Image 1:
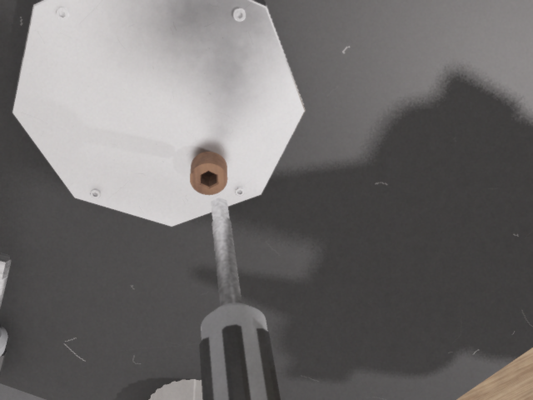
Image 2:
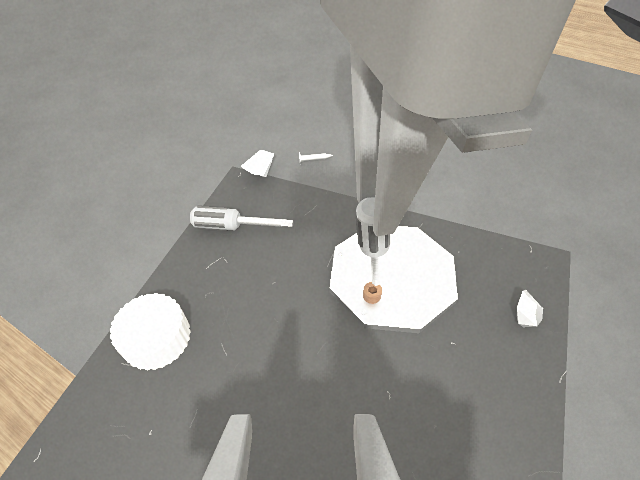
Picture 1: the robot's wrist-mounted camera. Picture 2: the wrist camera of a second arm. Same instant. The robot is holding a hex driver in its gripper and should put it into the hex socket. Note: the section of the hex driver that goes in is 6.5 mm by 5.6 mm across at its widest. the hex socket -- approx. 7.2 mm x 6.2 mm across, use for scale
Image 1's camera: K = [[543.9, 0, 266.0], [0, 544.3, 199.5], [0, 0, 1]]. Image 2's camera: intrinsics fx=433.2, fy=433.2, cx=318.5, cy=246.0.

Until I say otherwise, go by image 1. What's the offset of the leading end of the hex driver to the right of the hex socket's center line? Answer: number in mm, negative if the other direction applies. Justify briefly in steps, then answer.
Tip at (219, 203), hex socket at (208, 179)
Gap along the axis ≈ 15.8 mm
Pushed straight in, it lands at (219, 179)
Its miss has a component of 10.5 px to the right
Scale that way ≈ 2.66 px/mm
Offset = 10.5 / 2.66 = 3.9 mm
Answer: +3.9

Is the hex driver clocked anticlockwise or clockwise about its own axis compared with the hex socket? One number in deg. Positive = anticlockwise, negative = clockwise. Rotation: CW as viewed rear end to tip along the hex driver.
0

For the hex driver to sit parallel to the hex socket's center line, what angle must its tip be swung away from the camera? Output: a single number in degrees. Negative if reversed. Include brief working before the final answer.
Tip at (219, 203)
50 mm back along its center line: (233, 321)
If it were straight, that would be at (218, 306)
The difference has a component of 16.2 px further from the camera
At about 2.5 px/mm, that's 16.2 / 2.5 = 6.5 mm
Its rear end leans asin(6.5 / 50) = 7° that way, so its tip points nearer to the camera
Answer: +7

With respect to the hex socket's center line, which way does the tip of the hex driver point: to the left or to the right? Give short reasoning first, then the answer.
Tip at (219, 203)
50 mm back along its center line: (233, 321)
If it were straight, that would be at (218, 306)
The difference has a component of 14.9 px to the right
At about 3.54 px/mm, that's 14.9 / 3.54 = 4.2 mm
Its rear end leans asin(4.2 / 50) = 5° that way, so its tip points to the left
Answer: Left
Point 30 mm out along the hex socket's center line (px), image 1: (207, 228)
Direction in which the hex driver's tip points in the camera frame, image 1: [-0.14, -0.67, 0.73]
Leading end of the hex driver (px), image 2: (376, 282)
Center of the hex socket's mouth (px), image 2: (372, 289)
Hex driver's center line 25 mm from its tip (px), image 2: (375, 265)
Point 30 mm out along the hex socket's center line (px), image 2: (376, 266)
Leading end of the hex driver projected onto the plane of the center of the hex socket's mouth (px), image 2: (374, 293)

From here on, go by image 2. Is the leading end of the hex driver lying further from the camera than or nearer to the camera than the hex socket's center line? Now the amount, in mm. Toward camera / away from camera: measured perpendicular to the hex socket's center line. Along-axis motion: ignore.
3.6 mm nearer

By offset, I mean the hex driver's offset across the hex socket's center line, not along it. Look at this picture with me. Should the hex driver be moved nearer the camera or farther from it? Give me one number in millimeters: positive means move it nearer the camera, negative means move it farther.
-3.6 mm

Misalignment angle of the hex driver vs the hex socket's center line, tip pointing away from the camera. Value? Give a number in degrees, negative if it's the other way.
+8

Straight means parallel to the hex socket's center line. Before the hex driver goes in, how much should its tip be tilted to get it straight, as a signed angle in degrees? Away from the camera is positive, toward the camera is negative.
-8°
